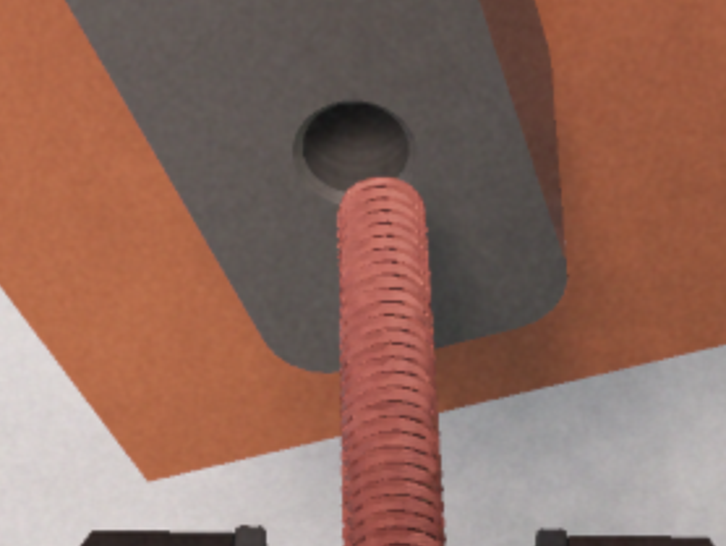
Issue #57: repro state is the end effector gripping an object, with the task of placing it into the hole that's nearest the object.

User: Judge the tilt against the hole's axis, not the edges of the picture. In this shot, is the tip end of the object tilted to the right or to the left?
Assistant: It's tilted to the left.
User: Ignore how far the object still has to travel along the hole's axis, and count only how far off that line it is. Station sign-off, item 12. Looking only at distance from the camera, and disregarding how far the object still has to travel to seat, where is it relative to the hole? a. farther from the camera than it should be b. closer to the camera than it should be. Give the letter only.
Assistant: b
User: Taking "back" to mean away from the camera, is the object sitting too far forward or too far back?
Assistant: too far forward
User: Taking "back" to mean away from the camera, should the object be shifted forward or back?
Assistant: back
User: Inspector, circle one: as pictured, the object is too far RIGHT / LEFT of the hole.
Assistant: Right
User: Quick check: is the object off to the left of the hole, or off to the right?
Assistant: It's off to the right.
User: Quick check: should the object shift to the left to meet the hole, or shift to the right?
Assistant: It should shift to the left.
